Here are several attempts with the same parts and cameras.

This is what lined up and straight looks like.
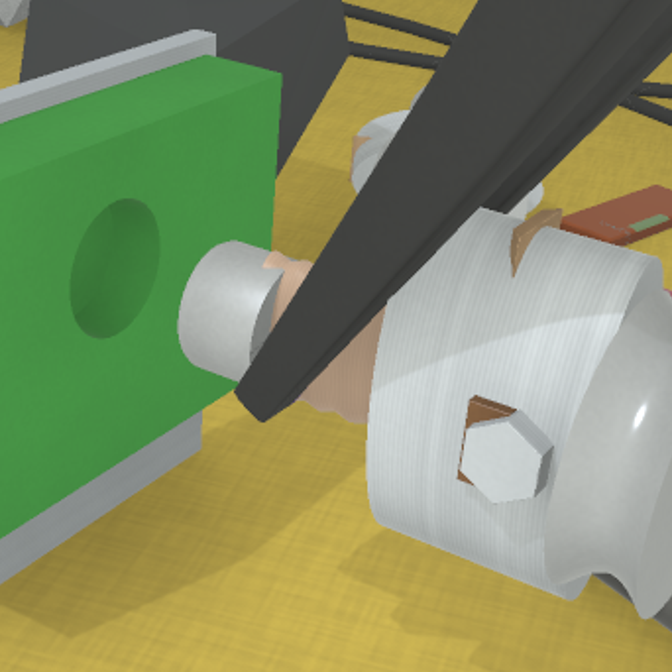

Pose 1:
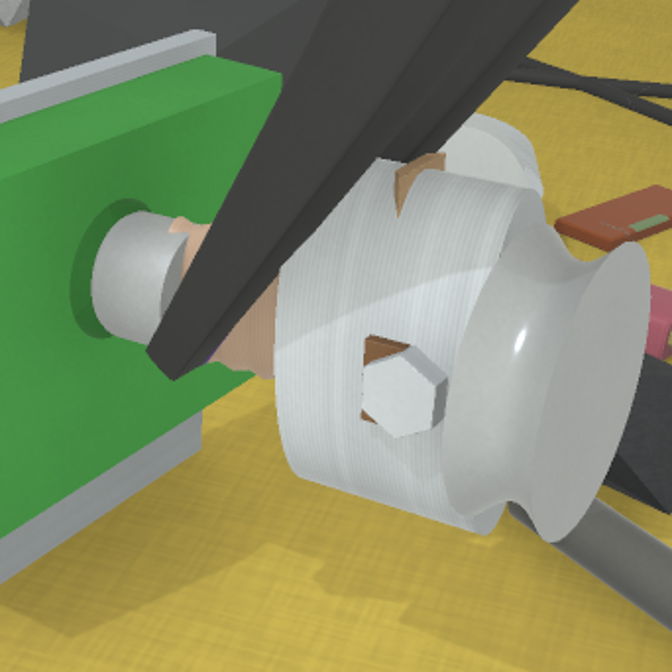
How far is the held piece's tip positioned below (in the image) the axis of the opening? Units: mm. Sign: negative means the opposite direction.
0.0

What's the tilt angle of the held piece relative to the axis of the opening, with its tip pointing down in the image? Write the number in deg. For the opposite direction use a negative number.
+4

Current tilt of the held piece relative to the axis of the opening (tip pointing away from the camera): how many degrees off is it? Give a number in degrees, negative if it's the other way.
0

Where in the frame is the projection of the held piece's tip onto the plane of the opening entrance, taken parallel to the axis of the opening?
(116, 269)

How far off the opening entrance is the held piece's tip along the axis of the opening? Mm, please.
2.1 mm

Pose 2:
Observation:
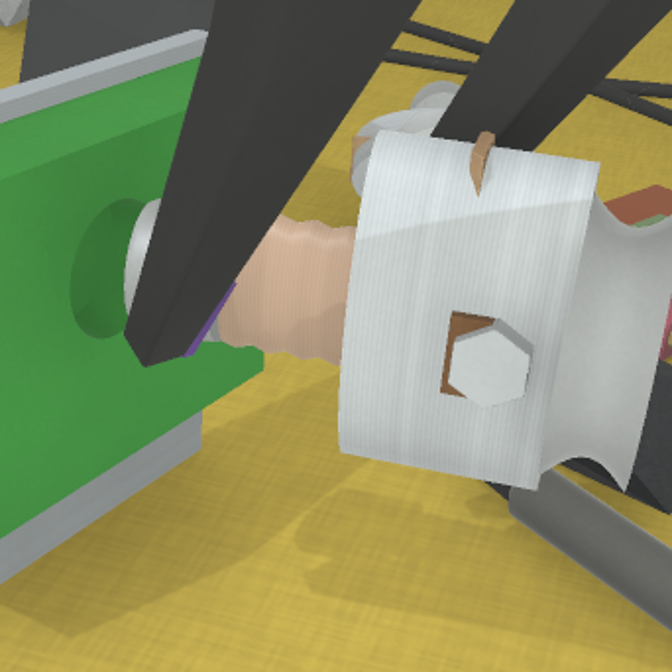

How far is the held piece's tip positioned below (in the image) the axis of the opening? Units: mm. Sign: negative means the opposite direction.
-2.1

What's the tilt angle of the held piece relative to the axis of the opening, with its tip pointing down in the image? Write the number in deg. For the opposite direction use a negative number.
+8

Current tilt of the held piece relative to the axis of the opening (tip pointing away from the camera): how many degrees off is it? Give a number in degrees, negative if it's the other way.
-16

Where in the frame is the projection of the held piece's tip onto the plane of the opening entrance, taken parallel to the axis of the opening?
(110, 251)

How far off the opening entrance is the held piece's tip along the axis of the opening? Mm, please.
6.0 mm

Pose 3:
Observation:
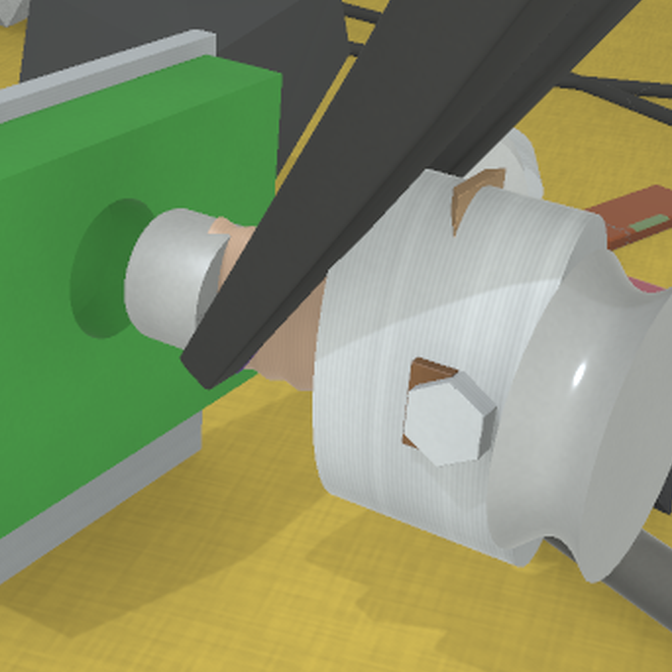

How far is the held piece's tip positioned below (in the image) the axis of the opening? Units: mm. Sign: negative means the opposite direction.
-1.7

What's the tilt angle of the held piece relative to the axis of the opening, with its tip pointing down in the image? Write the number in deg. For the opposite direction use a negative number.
0

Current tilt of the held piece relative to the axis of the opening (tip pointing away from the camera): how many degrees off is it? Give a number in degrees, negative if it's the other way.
0

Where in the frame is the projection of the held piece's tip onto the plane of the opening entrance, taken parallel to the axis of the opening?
(101, 251)

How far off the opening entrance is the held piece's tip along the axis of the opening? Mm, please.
10.3 mm

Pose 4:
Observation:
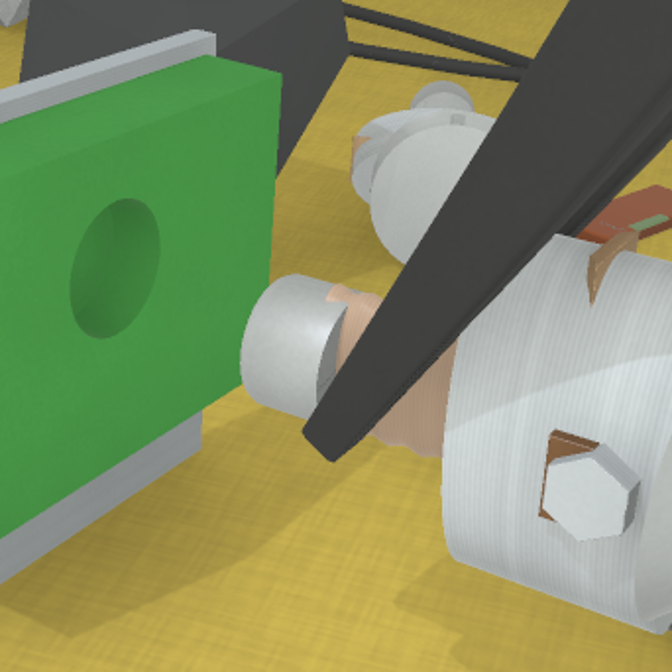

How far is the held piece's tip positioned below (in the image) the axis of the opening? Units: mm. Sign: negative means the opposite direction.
+1.7

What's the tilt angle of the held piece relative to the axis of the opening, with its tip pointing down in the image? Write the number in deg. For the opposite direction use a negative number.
+2

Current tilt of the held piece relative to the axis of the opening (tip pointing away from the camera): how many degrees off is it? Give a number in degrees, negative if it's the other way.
+1

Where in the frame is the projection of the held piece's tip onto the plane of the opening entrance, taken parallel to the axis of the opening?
(108, 279)

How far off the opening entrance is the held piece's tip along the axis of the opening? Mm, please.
27.5 mm

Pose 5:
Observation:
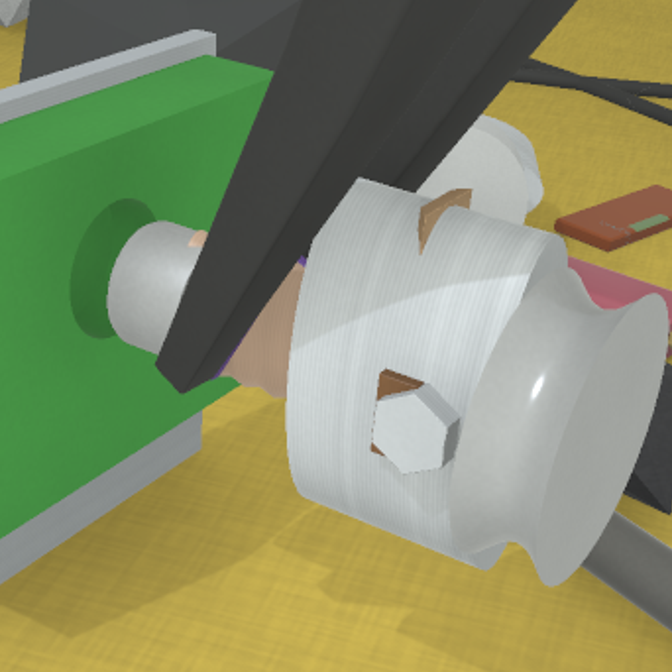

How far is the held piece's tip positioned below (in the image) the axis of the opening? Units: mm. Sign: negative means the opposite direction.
+0.3

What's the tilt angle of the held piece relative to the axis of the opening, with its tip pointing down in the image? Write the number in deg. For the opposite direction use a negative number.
0

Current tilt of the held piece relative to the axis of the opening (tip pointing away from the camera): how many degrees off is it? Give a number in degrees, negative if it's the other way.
0

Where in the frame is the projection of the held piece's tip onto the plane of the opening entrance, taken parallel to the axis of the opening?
(116, 271)

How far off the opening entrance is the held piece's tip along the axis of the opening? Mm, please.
5.0 mm

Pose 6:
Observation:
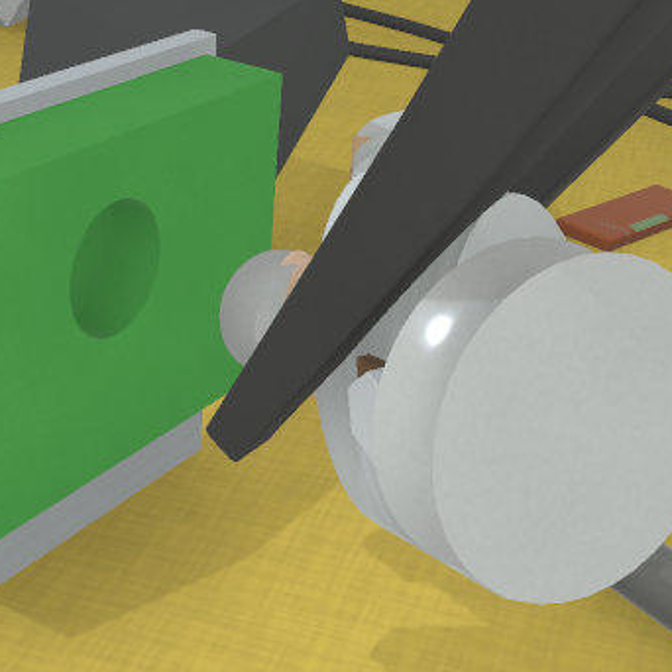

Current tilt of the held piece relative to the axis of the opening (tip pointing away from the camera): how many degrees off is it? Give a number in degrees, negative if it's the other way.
+32

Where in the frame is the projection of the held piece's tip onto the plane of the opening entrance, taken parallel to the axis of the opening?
(161, 273)

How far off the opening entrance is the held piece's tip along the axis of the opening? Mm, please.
19.3 mm

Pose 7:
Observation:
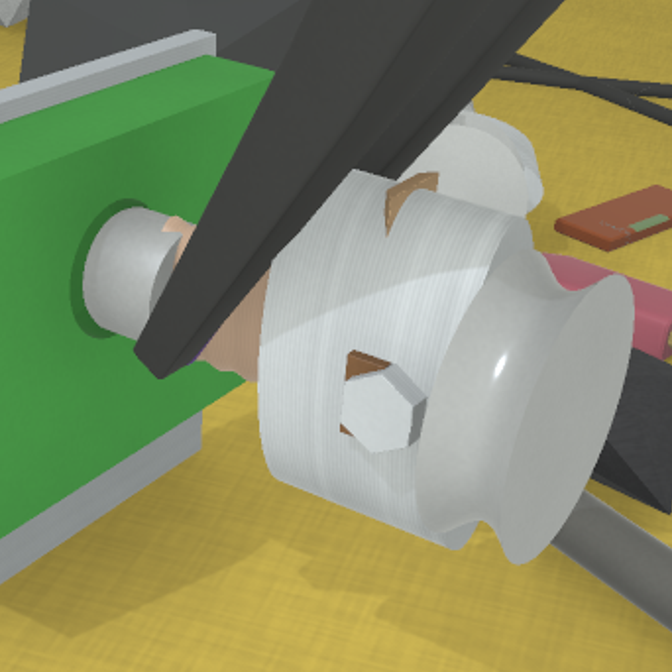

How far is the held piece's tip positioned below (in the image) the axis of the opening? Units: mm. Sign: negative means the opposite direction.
-0.5

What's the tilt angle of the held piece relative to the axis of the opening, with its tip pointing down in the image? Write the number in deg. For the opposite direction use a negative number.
0

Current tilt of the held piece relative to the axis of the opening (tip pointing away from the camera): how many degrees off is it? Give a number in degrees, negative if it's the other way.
0

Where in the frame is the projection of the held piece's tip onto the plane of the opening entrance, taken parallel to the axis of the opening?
(120, 267)

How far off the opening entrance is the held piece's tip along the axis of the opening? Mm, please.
0.2 mm
